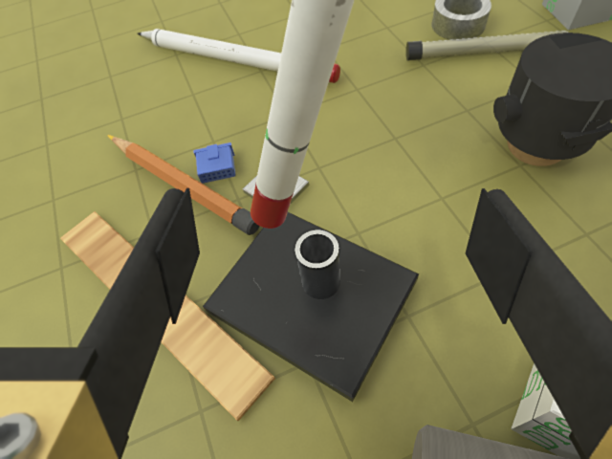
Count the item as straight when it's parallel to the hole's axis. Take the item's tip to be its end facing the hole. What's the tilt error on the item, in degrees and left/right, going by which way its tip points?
18° left
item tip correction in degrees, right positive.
18
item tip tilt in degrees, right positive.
-18
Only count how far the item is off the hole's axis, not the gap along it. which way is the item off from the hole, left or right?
left
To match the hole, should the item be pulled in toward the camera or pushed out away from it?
Pushed out
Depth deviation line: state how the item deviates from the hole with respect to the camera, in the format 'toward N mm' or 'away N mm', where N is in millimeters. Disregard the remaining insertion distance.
toward 2.6 mm
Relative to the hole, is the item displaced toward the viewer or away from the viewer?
Toward the viewer
